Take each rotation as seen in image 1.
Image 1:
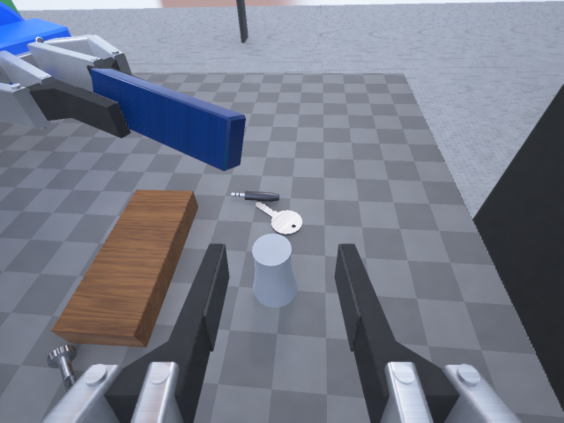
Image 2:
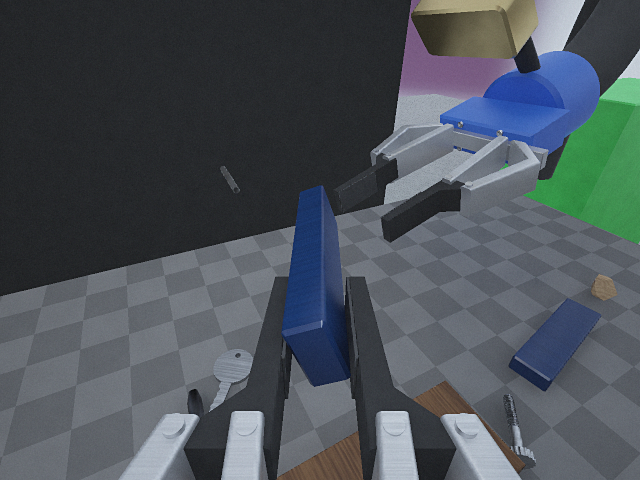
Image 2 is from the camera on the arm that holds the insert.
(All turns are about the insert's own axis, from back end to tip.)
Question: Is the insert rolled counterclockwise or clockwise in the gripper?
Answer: clockwise

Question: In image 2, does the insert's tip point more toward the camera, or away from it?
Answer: away
